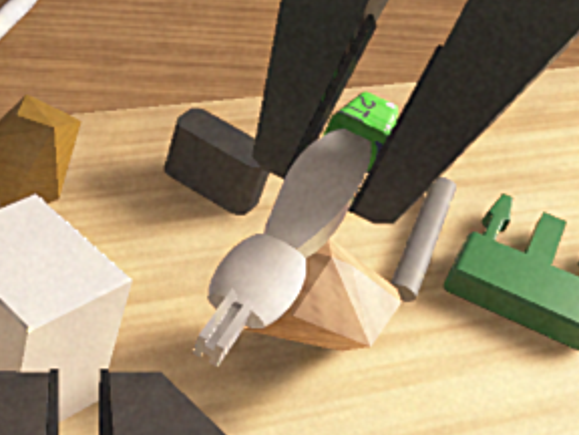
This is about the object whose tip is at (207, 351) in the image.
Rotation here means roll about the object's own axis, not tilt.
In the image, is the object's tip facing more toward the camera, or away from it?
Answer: Toward

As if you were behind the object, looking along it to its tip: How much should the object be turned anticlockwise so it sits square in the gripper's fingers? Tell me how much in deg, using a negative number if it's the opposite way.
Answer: 0
